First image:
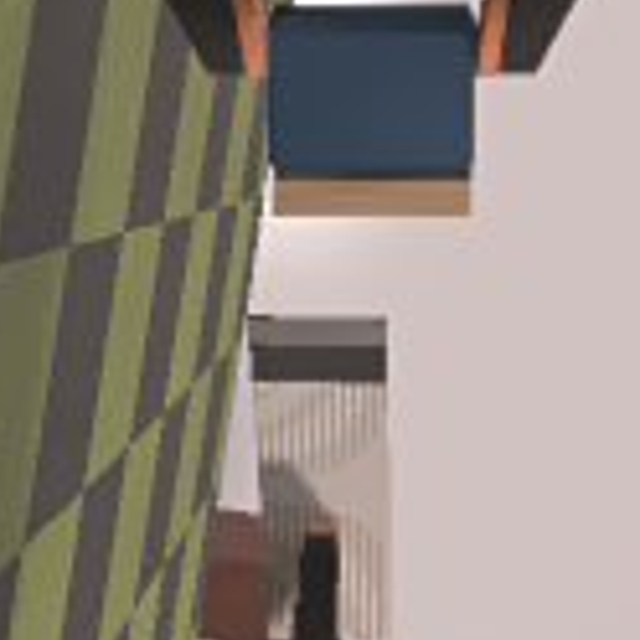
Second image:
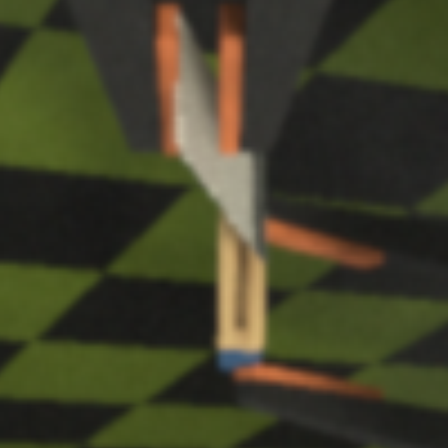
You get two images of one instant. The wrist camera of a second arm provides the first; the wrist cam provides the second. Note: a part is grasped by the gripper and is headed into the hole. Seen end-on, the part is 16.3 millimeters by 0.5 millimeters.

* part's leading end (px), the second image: (263, 210)
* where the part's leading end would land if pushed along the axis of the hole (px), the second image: (261, 233)
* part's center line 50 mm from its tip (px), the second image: (193, 102)
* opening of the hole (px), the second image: (242, 272)

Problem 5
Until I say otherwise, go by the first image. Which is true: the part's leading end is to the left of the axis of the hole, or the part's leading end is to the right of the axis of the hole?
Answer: left

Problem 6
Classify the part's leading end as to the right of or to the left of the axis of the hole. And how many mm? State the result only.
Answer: left, 6.4 mm
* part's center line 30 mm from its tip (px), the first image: (324, 496)
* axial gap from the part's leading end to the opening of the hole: 13.2 mm
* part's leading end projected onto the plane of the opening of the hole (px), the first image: (315, 217)
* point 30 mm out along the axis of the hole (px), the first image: (371, 425)
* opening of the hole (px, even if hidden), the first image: (371, 205)
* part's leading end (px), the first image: (316, 318)

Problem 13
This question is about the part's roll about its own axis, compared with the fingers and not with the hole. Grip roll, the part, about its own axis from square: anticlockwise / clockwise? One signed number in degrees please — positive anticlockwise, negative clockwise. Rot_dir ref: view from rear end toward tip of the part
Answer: +1

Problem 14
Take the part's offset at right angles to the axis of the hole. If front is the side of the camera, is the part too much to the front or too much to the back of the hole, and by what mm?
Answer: Too much to the front, 2.8 mm.

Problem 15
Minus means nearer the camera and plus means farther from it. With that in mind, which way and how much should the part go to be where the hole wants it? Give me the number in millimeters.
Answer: +2.8 mm
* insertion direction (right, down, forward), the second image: [0.03, 0.26, 0.97]
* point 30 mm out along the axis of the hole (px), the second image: (245, 222)

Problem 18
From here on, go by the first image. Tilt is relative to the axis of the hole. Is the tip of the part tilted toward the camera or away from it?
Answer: toward

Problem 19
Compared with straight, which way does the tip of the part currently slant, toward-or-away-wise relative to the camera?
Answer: Toward the camera

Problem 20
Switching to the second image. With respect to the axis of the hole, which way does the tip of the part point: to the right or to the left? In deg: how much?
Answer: right, 11°

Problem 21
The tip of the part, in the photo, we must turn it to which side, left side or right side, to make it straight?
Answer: left
